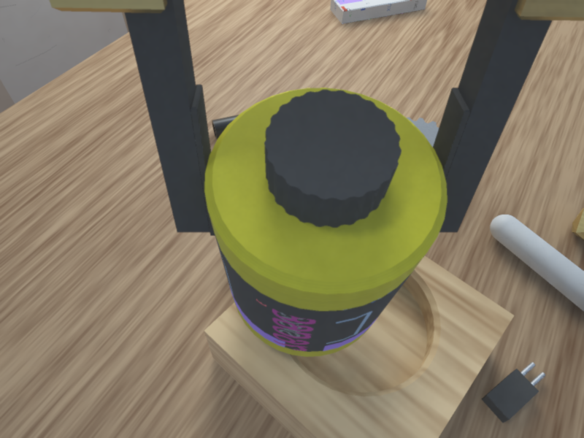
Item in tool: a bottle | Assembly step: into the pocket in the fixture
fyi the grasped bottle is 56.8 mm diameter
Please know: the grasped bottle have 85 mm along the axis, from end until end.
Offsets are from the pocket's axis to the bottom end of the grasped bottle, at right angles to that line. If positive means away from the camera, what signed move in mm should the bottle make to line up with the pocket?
-2.2 mm
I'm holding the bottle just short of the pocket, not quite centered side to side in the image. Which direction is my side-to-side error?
Leftward.
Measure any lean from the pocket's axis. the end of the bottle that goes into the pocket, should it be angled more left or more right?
right
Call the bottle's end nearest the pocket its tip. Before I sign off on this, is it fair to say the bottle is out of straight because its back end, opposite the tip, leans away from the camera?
No
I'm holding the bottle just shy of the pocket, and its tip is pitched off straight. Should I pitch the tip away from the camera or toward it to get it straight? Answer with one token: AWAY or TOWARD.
TOWARD
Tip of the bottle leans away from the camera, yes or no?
Yes
